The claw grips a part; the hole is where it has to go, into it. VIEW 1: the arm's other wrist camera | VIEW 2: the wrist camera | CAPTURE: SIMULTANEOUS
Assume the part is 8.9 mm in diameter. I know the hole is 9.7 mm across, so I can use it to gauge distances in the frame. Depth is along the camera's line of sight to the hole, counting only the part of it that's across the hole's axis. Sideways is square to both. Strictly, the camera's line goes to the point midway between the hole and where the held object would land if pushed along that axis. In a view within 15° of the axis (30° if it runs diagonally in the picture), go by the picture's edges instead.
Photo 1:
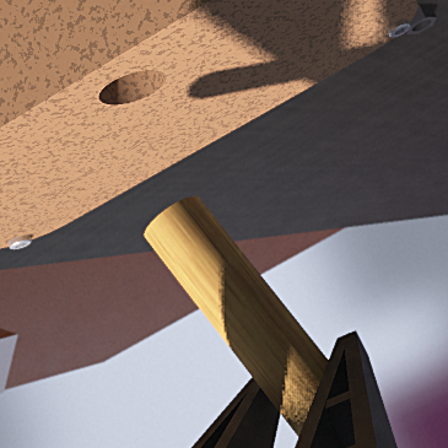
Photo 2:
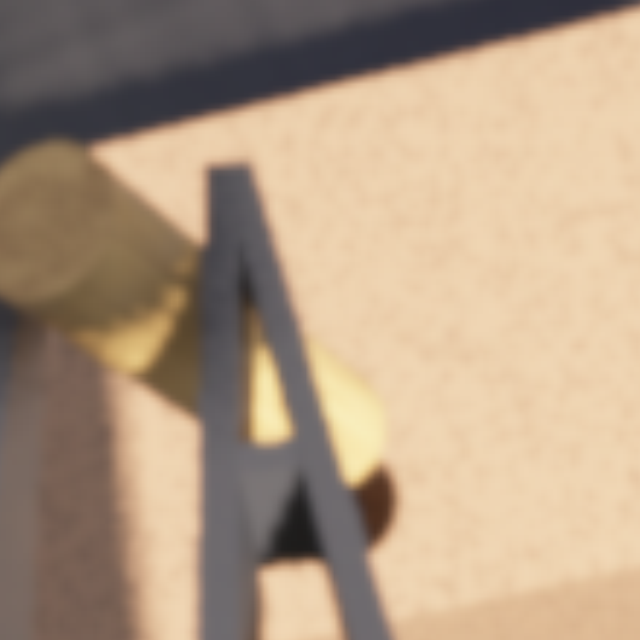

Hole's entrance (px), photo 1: [133, 87]
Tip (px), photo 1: [172, 217]
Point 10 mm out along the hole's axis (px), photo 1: [158, 150]
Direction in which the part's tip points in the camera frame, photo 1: [-0.64, -0.74, 0.20]
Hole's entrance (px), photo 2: [337, 503]
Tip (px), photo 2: [324, 429]
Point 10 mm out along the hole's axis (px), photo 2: [320, 464]
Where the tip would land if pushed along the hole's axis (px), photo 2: [357, 510]
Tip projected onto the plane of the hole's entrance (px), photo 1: [121, 91]

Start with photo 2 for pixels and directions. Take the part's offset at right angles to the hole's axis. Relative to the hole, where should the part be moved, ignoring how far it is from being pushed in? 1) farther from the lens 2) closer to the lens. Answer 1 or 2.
1

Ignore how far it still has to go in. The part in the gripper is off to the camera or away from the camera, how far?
To the camera, 1.2 mm.

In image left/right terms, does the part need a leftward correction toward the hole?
Yes

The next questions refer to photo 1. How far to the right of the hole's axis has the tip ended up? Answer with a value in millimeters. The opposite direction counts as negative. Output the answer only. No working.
-1.7
